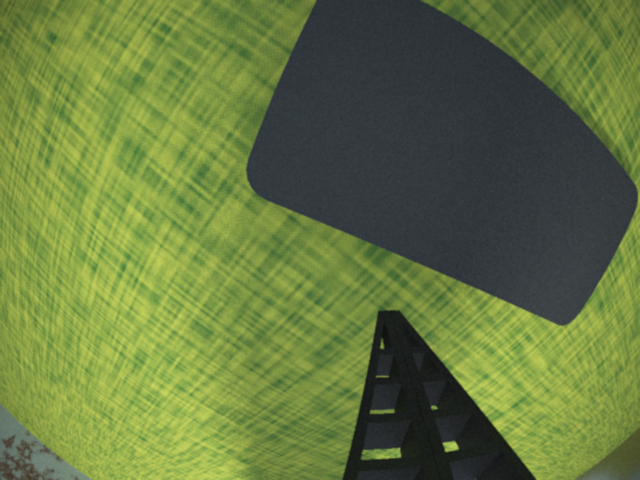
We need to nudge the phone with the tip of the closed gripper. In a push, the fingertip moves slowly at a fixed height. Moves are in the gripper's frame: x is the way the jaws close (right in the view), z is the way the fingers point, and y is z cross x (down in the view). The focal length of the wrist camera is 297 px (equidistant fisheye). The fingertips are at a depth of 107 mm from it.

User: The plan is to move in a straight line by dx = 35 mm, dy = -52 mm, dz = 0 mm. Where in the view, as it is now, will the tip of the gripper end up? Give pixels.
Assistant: [499, 184]

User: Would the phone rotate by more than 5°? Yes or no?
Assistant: No

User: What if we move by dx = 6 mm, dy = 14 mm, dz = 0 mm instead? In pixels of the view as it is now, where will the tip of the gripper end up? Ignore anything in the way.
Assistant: [398, 343]

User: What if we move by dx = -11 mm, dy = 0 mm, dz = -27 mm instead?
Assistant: [364, 368]

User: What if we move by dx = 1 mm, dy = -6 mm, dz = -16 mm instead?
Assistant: [400, 332]

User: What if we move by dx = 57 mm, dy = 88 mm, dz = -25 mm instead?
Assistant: [469, 464]
